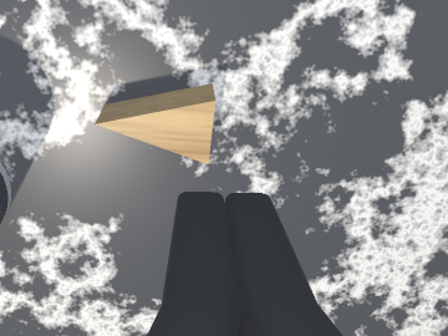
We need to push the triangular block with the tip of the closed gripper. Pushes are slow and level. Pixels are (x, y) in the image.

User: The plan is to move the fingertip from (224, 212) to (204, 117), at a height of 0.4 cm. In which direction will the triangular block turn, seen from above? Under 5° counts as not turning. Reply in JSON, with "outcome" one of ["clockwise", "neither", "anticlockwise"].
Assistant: {"outcome": "anticlockwise"}
